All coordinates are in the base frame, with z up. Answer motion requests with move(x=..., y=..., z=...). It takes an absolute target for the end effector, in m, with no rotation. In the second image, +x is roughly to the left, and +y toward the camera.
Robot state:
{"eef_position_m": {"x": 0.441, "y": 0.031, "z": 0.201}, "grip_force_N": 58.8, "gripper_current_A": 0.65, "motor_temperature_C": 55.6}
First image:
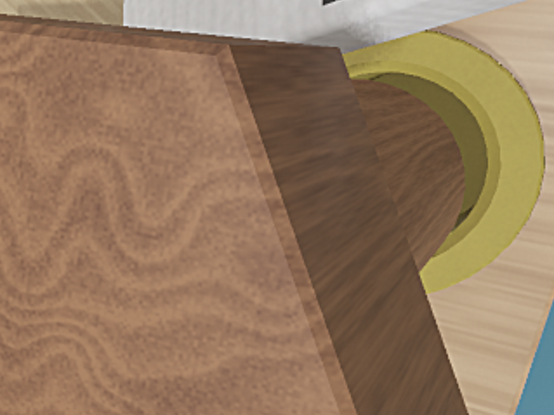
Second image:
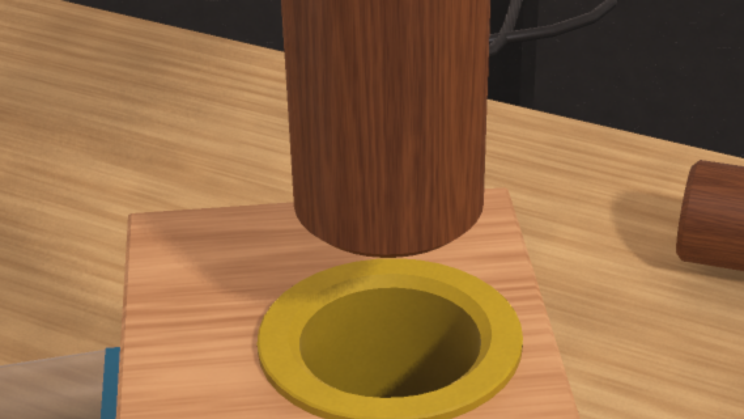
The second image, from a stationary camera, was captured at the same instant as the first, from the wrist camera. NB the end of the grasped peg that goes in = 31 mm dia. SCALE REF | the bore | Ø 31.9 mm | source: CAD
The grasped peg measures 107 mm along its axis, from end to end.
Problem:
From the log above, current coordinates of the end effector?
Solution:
{"x": 0.441, "y": 0.031, "z": 0.201}
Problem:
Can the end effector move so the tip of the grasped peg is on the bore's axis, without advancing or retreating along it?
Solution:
move(x=0.441, y=0.031, z=0.201)
